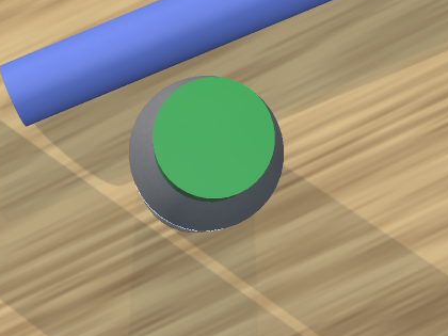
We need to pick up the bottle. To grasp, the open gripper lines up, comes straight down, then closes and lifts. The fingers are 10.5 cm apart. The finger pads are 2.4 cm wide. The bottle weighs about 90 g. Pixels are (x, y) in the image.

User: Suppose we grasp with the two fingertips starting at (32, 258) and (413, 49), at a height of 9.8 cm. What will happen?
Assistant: It's held firmly, and lifts cleanly.
